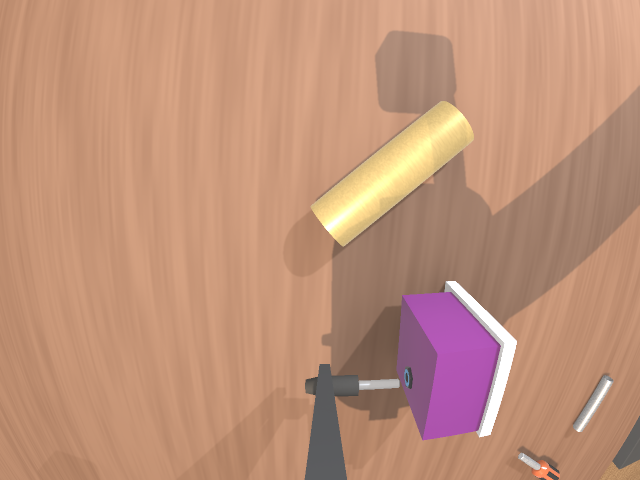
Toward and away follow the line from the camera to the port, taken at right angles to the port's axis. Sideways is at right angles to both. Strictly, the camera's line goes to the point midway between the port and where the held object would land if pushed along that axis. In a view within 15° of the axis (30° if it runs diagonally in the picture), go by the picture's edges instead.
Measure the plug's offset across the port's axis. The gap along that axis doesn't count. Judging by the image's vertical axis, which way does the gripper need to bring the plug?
Up
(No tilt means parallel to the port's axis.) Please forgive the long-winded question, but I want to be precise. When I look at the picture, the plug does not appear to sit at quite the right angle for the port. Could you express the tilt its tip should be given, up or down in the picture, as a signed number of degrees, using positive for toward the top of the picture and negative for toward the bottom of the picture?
+2°
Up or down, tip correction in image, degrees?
Up 2°
